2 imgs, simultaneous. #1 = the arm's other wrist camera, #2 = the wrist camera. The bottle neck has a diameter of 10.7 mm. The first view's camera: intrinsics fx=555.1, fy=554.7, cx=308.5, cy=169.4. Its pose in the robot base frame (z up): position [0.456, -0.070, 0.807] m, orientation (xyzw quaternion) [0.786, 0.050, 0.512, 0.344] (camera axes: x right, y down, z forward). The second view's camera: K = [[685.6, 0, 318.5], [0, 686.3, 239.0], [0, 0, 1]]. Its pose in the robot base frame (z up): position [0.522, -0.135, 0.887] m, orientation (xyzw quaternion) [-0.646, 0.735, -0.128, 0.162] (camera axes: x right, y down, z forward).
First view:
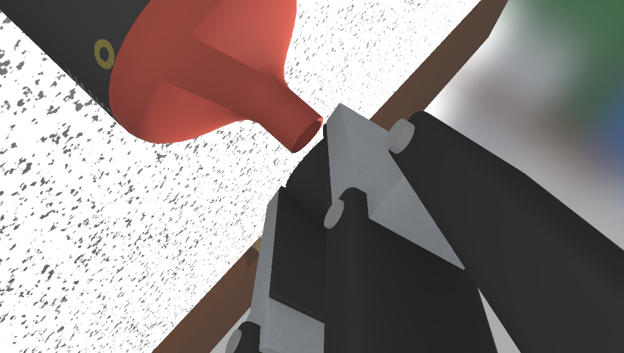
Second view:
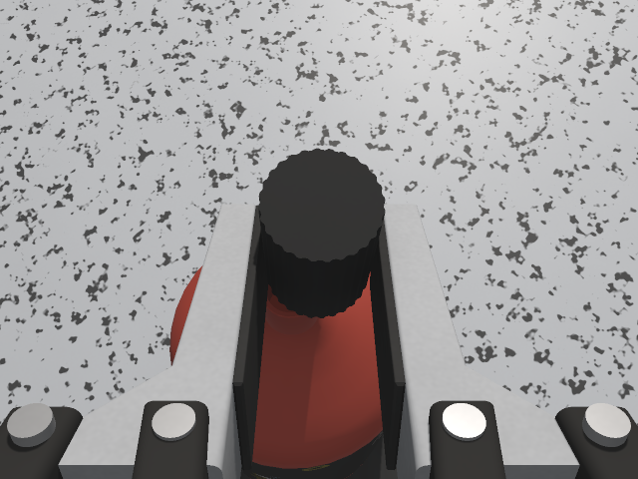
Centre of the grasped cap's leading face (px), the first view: [312, 160]
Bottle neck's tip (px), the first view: [308, 135]
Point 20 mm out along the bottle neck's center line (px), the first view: [375, 194]
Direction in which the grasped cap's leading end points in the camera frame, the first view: [-0.72, -0.66, 0.19]
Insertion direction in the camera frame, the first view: [-0.73, -0.65, 0.20]
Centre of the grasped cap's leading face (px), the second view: [317, 269]
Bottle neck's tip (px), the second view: [290, 288]
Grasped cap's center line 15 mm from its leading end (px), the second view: [319, 233]
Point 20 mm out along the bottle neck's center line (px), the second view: [286, 243]
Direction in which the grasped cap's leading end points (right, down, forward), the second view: [-0.03, 0.41, 0.91]
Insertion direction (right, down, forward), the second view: [-0.01, 0.41, 0.91]
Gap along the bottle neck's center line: 0.0036 m
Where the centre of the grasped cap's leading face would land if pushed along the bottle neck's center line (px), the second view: [317, 276]
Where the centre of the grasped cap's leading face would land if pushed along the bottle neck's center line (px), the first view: [301, 150]
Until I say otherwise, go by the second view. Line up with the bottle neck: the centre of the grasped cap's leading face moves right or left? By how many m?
0.0049 m left
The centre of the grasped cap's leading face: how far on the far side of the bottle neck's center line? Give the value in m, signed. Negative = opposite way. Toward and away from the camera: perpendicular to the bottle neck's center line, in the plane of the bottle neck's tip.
+0.0022
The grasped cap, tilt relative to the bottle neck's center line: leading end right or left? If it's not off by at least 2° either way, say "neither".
neither
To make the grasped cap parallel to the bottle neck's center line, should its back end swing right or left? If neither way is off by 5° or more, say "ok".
ok
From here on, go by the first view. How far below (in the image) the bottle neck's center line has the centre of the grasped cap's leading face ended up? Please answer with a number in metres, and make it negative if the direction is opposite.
+0.0035
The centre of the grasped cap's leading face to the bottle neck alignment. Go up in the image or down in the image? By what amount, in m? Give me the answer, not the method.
0.0035 m up
